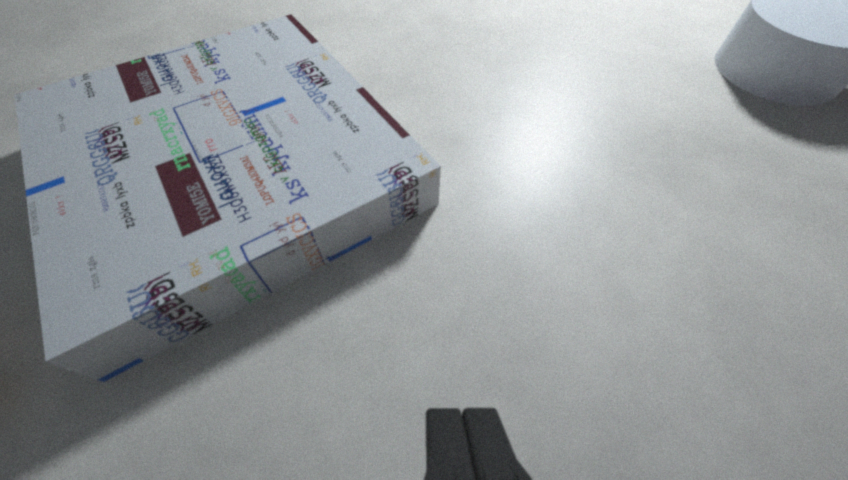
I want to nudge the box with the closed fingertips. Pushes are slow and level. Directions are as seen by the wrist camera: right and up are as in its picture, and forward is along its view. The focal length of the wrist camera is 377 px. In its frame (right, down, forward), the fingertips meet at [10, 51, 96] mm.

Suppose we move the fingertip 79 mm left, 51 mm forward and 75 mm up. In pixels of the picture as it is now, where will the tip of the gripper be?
[246, 179]

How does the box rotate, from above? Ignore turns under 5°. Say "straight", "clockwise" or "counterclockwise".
straight

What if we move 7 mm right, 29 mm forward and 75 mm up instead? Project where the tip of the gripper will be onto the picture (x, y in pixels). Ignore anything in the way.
[474, 166]

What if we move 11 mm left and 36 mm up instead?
[419, 297]
